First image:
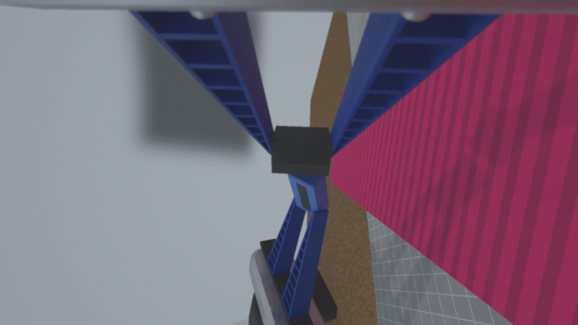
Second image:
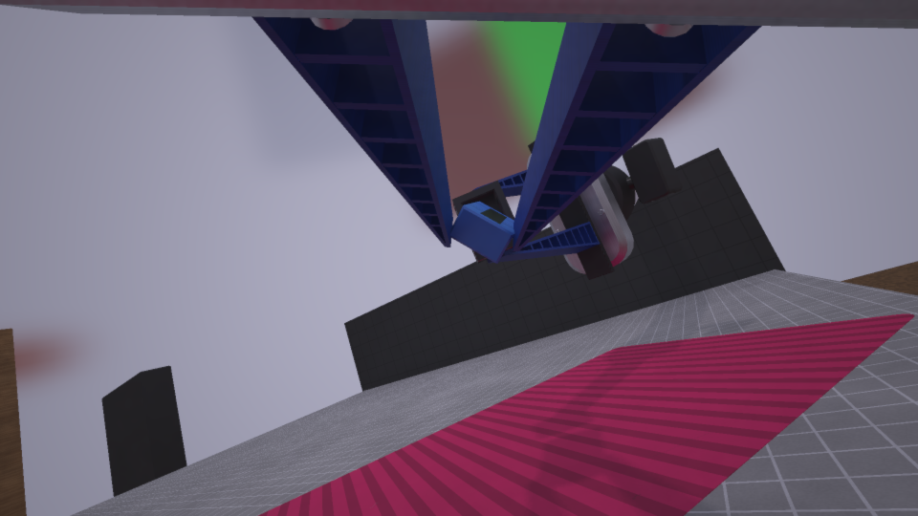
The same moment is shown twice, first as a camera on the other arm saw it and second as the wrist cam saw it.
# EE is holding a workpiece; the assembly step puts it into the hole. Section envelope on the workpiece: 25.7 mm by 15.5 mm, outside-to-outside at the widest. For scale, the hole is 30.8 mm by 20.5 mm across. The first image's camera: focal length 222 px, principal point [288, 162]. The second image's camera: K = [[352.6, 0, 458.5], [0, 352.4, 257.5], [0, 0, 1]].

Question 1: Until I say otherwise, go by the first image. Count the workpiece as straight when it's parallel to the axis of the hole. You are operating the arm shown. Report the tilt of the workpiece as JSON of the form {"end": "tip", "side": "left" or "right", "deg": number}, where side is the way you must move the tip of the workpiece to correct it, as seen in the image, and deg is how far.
{"end": "tip", "side": "right", "deg": 10}
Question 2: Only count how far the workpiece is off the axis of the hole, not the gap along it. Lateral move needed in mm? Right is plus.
-4.7 mm
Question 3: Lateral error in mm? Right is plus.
4.7 mm
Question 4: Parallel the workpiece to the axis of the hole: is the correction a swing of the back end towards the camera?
yes
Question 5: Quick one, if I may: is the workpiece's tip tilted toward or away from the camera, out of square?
Toward
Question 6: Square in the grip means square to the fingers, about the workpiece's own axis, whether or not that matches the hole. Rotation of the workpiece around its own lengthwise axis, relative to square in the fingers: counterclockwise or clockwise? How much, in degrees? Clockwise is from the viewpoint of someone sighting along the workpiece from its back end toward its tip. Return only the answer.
25° clockwise
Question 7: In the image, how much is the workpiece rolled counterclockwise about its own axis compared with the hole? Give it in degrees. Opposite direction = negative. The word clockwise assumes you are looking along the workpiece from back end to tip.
37
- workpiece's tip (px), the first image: [305, 174]
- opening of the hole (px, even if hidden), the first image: [300, 163]
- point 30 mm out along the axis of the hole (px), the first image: [298, 194]
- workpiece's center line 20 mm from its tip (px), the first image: [309, 189]
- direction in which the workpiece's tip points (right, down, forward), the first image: [-0.19, -0.68, -0.71]
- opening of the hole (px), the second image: [488, 220]
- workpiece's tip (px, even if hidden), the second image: [493, 224]
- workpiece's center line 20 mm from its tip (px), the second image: [488, 228]
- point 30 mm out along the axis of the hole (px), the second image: [490, 208]
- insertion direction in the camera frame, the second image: [0.04, 0.08, 1.00]
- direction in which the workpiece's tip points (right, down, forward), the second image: [0.22, -0.19, 0.96]
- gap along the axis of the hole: 0.89 cm
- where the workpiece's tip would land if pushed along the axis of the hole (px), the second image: [492, 226]
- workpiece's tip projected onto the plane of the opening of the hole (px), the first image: [306, 164]
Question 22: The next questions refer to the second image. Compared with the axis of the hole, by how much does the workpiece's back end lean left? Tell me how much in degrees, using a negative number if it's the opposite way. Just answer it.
10
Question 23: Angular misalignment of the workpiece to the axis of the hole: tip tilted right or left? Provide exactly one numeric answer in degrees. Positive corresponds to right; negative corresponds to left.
10
